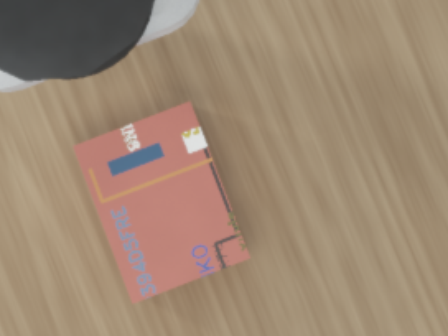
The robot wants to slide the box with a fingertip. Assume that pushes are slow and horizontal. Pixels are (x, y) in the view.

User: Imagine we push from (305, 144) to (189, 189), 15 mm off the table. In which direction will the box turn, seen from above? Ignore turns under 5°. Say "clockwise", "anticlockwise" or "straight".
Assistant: straight
